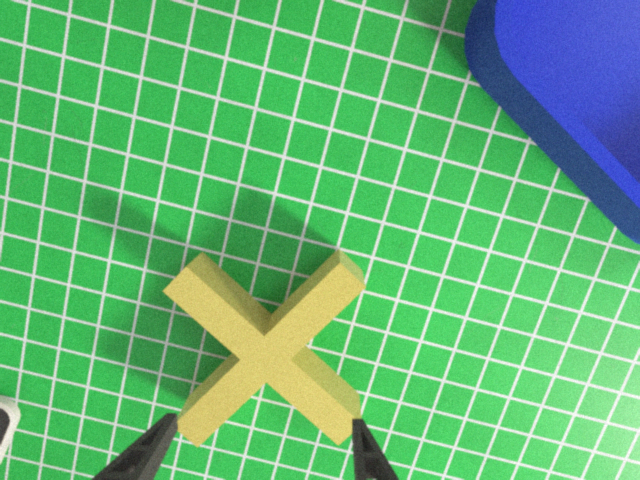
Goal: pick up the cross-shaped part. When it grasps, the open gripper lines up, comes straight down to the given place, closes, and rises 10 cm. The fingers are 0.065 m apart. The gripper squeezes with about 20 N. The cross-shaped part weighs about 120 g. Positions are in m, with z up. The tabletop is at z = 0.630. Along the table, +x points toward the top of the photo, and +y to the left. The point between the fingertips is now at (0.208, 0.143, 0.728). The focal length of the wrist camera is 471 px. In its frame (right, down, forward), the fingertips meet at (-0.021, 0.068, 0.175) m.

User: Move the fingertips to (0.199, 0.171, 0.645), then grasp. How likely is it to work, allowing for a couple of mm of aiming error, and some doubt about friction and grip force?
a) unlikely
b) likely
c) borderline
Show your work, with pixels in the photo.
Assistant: Open fingertips: (175, 345) and (293, 348)
Their height above the table: 0.015 m
Way in: a finger hits the cross-shaped part at (298, 368).
Answer: a
